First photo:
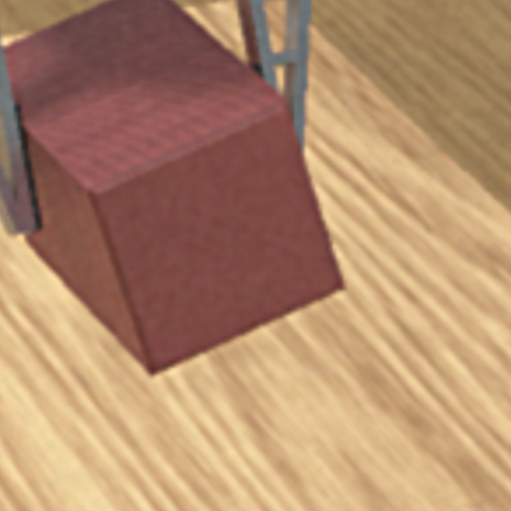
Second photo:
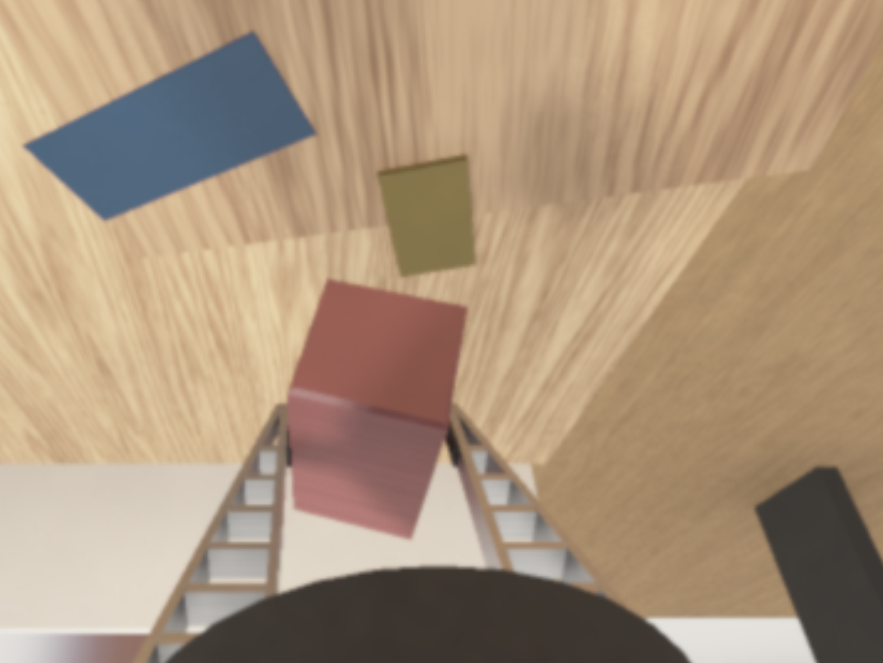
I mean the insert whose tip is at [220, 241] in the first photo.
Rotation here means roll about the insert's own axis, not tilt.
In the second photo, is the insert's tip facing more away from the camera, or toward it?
Away
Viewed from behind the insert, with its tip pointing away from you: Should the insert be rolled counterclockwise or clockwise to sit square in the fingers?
Counterclockwise
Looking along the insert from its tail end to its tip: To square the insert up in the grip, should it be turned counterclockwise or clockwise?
Counterclockwise
